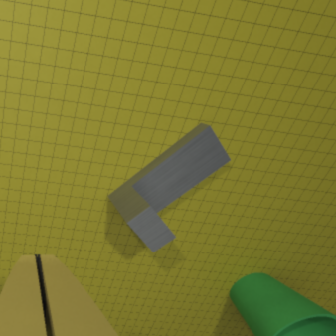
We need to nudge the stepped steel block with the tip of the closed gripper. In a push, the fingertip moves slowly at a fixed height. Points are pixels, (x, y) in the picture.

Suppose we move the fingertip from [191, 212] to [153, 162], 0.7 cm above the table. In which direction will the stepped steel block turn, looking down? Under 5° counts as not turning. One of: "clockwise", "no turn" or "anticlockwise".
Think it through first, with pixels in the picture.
In the picture, it goes mostly up.
The center of mass is at [156, 194]. Projected to the push's height, it's at [151, 189].
The push's line passes right of the center of mass.
Pushing up, right of the center of mass, turns it counterclockwise.
Answer: anticlockwise
